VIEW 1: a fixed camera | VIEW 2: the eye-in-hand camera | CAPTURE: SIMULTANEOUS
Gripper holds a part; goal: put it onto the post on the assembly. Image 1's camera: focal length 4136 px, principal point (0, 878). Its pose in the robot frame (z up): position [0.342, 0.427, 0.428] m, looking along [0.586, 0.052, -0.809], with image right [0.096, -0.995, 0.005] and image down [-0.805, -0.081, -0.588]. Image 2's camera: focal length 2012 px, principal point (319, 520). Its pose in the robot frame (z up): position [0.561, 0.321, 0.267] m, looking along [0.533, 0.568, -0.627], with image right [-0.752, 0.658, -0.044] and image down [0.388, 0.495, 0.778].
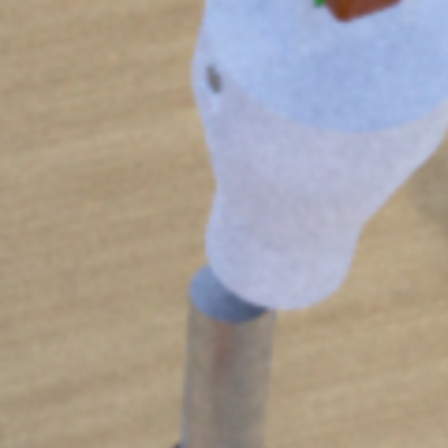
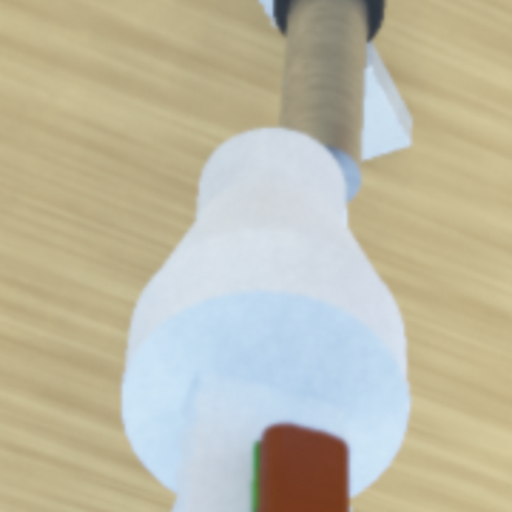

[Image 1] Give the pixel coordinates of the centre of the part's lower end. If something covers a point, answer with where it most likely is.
(277, 249)
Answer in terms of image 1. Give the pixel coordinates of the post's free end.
(233, 290)
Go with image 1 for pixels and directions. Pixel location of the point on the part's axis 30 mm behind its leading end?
(323, 82)
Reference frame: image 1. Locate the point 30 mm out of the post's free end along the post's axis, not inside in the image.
(247, 90)
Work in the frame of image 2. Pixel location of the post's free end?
(317, 178)
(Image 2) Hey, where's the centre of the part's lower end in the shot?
(272, 191)
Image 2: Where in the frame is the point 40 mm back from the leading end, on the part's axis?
(265, 410)
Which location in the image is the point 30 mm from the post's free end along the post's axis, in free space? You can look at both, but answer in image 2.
(304, 371)
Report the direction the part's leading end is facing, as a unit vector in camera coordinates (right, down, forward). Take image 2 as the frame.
[0.00, -0.65, 0.76]
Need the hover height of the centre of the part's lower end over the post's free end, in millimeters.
4 mm
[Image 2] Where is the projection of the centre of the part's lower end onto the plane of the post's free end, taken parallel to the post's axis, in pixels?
(274, 165)
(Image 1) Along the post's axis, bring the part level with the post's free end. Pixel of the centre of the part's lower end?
(275, 277)
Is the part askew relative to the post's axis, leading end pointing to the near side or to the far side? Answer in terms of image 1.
far side
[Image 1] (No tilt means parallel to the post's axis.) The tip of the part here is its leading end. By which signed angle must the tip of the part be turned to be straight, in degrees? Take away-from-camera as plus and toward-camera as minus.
-9°
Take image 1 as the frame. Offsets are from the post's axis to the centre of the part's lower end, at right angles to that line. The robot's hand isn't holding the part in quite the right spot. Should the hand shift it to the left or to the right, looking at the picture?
It should shift it to the left.
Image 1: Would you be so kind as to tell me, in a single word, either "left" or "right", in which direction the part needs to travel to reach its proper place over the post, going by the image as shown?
left
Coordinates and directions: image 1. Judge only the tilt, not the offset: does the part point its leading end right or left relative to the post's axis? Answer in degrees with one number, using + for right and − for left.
-6
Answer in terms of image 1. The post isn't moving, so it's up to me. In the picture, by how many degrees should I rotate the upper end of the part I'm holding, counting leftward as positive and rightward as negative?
6°
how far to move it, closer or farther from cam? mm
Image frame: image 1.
closer, 2 mm
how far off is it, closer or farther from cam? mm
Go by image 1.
farther, 2 mm
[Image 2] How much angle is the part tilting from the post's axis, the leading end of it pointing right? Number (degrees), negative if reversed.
-2
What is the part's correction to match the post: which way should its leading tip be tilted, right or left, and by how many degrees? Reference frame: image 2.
Right, 2 degrees
